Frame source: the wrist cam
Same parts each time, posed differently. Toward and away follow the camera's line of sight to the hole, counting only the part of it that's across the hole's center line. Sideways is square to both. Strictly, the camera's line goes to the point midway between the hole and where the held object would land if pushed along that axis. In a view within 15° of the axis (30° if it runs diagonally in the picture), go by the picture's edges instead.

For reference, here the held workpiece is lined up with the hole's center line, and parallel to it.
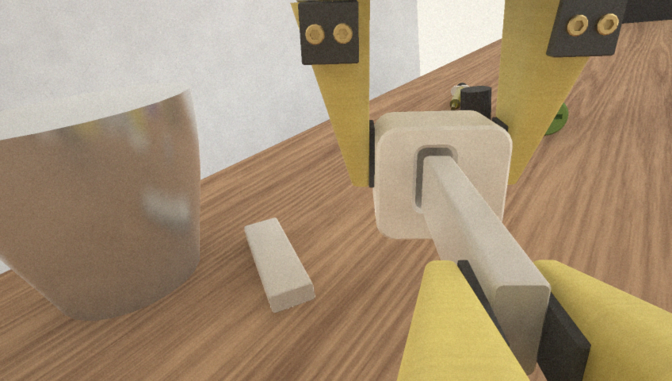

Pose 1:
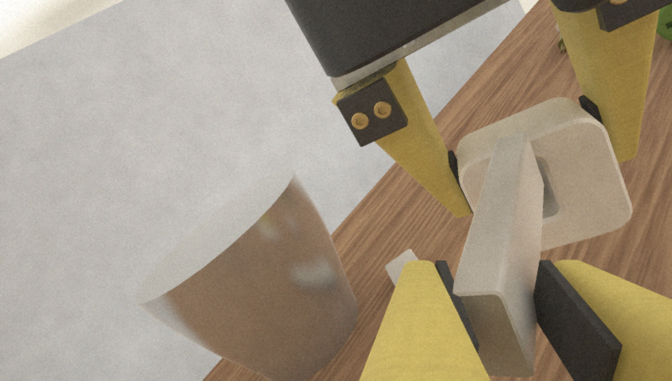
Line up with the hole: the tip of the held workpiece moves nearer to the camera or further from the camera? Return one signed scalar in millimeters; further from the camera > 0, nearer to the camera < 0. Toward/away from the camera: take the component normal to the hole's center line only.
13.1
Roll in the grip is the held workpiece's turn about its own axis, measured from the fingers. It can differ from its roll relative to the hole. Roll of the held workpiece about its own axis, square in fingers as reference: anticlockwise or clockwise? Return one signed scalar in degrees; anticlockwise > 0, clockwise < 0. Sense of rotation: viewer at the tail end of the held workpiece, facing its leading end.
26
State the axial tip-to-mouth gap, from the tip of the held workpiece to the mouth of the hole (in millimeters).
3.5

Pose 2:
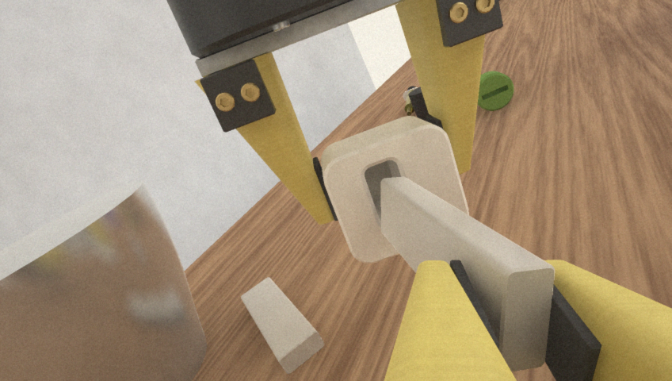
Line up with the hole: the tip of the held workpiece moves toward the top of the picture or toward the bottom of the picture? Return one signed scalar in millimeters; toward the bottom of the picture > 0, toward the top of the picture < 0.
-2.8
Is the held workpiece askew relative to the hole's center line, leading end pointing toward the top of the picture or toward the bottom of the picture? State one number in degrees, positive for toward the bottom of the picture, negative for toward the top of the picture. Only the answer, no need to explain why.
2
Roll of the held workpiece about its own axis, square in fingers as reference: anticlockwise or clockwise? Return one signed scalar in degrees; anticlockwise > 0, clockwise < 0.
1
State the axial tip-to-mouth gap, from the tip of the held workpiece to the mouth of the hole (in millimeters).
3.8

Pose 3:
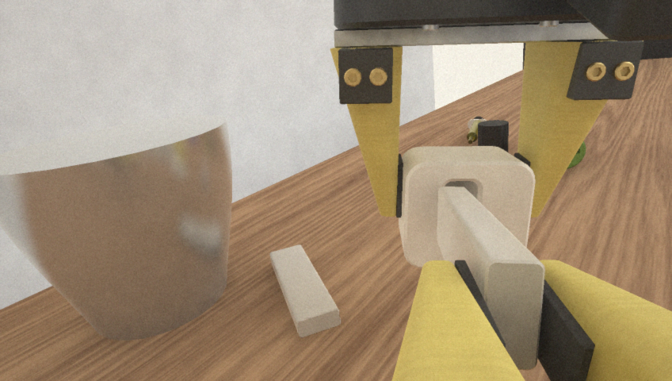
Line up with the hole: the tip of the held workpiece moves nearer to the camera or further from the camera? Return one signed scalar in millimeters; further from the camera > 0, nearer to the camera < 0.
4.1
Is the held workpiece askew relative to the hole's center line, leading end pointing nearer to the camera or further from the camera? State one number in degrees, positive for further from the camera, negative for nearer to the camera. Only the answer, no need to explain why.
8
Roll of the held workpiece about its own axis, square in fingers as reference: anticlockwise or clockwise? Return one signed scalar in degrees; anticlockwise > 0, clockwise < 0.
0
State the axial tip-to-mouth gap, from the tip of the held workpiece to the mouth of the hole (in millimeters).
8.1

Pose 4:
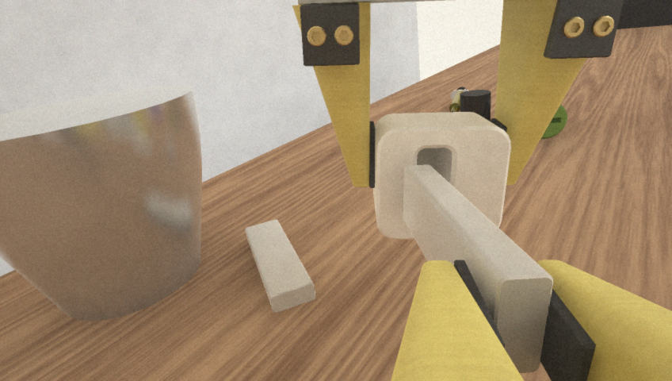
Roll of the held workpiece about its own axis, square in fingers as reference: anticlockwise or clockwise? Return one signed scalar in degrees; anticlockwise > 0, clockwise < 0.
0
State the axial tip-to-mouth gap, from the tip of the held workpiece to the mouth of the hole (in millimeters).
5.4

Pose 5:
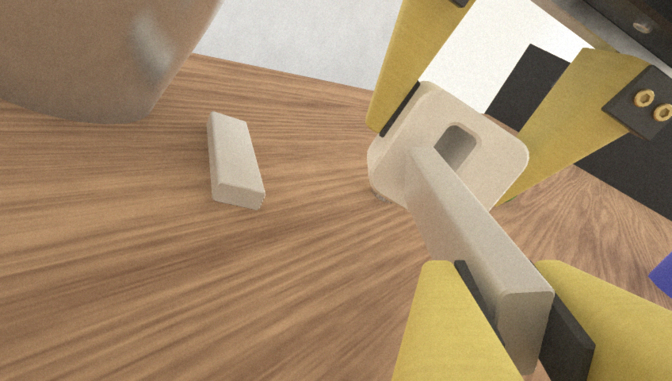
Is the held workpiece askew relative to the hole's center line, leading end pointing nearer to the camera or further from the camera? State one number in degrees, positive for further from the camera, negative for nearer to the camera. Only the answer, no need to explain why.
-6
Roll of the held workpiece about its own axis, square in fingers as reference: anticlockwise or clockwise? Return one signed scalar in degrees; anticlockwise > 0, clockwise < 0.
0
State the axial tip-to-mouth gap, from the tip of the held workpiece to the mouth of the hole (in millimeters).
6.8

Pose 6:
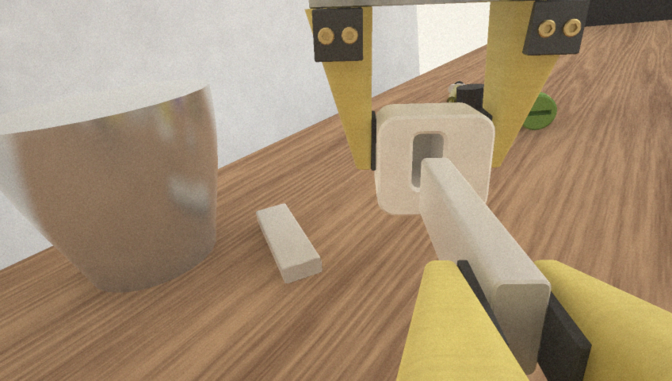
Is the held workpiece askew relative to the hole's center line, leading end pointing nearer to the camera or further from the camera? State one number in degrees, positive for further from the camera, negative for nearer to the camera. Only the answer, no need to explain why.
0
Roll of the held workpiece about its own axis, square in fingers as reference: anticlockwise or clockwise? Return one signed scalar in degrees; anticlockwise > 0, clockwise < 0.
0
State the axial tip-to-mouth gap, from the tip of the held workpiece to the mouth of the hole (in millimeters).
25.8

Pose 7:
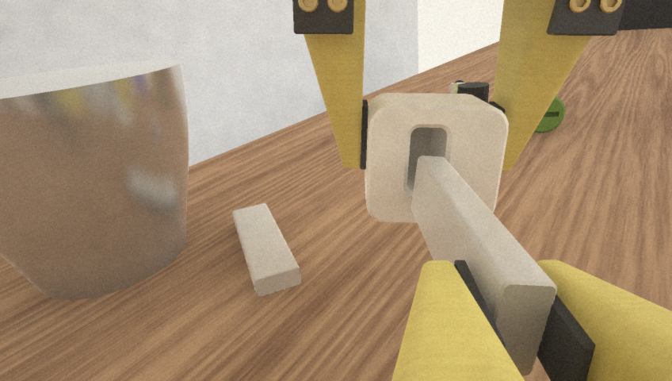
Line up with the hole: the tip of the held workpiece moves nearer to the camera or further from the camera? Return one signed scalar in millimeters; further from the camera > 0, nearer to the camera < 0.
-6.5
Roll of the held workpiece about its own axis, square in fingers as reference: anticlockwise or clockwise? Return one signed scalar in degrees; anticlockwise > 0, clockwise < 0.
-5
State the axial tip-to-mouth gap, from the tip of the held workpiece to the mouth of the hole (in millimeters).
1.9
